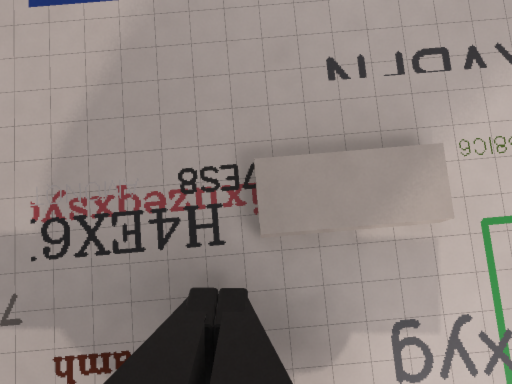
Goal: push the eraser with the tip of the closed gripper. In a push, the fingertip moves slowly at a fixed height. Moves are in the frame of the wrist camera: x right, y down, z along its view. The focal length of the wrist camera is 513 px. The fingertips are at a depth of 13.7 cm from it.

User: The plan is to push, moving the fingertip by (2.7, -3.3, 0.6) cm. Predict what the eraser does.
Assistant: It slides, and turns clockwise by about 30° (seen from above).

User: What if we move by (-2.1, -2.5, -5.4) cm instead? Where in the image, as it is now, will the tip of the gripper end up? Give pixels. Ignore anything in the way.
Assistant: (62, 254)

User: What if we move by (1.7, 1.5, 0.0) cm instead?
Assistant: (284, 378)
